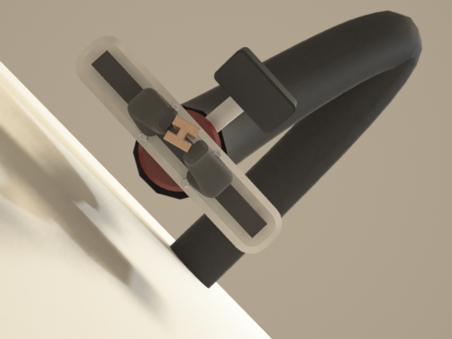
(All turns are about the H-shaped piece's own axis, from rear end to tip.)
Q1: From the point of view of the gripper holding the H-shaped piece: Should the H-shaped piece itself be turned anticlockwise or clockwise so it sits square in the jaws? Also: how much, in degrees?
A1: anticlockwise, 17°
